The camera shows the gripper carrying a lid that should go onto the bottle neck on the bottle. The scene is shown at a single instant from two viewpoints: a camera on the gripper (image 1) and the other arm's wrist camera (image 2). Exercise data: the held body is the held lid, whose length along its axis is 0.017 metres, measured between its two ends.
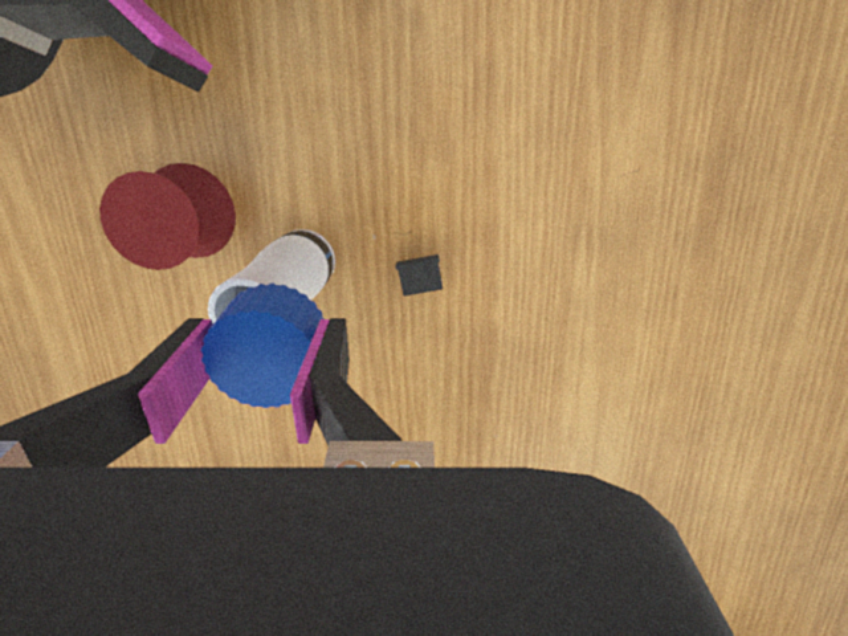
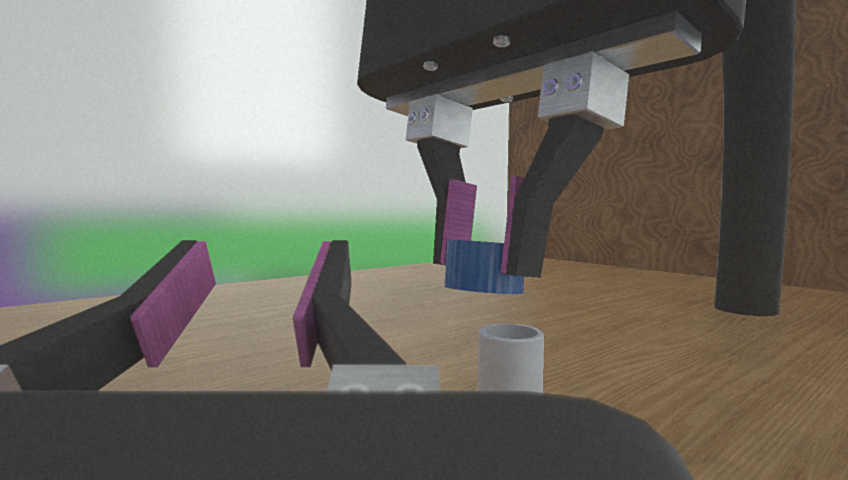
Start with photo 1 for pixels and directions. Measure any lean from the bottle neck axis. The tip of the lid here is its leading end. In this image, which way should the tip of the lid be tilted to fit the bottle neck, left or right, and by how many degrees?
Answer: Right, 2 degrees
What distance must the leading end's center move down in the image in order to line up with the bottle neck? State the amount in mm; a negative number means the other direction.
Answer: -0.4
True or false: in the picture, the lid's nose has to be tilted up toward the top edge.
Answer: False
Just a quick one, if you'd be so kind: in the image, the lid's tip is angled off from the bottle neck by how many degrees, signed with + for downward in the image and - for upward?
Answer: -7°
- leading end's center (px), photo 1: (276, 329)
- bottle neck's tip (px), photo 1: (244, 314)
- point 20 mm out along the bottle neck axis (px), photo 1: (216, 338)
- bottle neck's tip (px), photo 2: (510, 331)
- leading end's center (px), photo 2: (483, 289)
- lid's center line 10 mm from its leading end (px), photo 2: (485, 262)
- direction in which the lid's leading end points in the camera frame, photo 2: [-0.07, 1.00, -0.03]
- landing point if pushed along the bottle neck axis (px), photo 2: (482, 323)
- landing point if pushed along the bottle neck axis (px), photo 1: (288, 315)
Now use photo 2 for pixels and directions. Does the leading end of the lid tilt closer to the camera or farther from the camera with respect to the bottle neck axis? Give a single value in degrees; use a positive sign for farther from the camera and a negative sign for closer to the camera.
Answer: -7
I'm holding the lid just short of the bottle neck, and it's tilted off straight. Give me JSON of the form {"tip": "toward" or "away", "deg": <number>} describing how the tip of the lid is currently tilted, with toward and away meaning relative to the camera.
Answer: {"tip": "toward", "deg": 7}
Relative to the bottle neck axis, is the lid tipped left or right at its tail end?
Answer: right
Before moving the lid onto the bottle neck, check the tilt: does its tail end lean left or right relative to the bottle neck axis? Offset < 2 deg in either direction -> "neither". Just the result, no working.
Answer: right
